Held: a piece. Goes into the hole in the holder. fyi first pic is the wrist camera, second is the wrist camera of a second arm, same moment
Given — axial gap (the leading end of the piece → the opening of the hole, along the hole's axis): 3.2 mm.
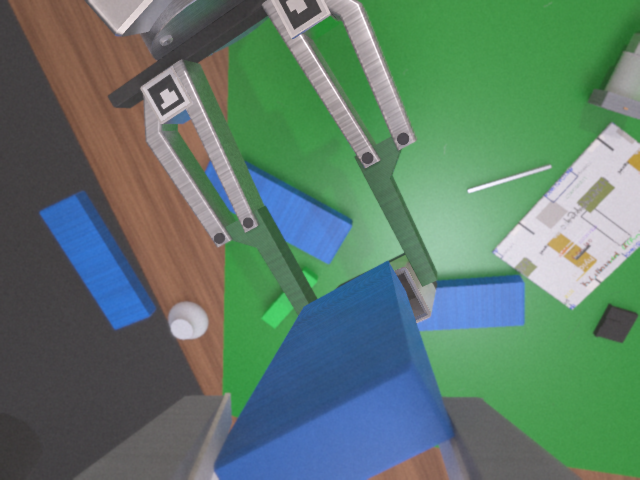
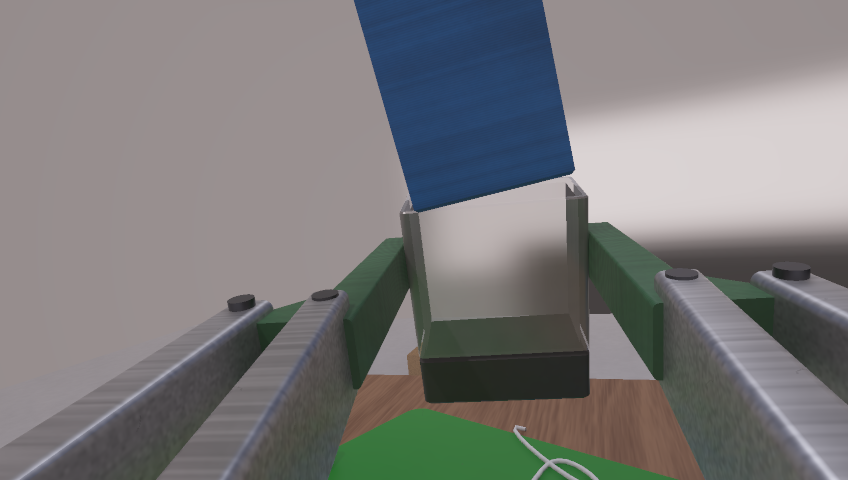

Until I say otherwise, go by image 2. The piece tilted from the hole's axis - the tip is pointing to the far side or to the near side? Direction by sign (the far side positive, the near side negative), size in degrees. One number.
-3
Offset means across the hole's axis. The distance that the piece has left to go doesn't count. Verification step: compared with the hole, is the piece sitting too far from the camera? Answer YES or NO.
NO
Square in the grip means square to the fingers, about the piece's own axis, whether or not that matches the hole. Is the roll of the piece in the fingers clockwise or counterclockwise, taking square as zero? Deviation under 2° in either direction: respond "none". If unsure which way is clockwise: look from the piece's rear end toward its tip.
Counterclockwise
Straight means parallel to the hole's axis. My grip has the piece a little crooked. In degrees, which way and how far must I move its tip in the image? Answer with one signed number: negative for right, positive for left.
9°
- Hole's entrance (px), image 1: (367, 315)
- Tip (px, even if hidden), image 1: (354, 298)
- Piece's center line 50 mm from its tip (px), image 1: (348, 334)
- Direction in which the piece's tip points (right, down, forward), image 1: [0.10, -0.09, 0.99]
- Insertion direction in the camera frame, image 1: [0.26, -0.12, 0.96]
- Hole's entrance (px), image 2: (490, 193)
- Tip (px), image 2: (492, 189)
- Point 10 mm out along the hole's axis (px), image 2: (487, 155)
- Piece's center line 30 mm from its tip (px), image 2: (461, 62)
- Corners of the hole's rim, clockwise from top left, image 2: (415, 192), (565, 178), (577, 194), (408, 209)
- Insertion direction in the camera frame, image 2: [0.12, 0.94, 0.33]
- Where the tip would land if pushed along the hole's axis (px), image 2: (493, 201)
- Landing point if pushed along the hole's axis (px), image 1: (355, 296)
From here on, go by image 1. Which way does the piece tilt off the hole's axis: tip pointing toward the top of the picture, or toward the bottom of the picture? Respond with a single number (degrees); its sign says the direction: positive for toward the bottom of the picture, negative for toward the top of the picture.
2
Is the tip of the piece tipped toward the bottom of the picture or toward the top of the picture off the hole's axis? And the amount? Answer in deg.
Down, 2°
